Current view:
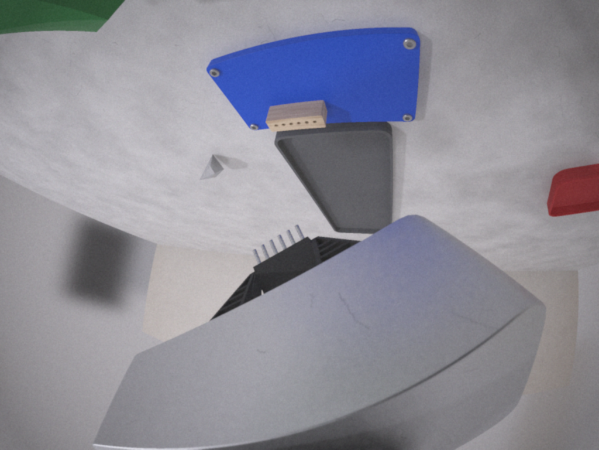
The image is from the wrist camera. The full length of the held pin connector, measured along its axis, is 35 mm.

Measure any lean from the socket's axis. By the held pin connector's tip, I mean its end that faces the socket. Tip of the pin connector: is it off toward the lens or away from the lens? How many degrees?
Away from the lens, 16°
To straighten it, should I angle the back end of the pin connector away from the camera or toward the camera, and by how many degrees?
Away from the camera, 16 degrees
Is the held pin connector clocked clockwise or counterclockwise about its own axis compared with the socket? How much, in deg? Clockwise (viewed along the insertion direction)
0°
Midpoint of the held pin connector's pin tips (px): [274, 238]
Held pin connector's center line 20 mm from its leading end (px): [290, 272]
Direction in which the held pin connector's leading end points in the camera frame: [-0.41, -0.82, 0.41]
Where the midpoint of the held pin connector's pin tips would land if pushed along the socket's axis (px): [295, 123]
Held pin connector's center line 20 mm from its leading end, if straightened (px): [268, 277]
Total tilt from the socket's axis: 34°
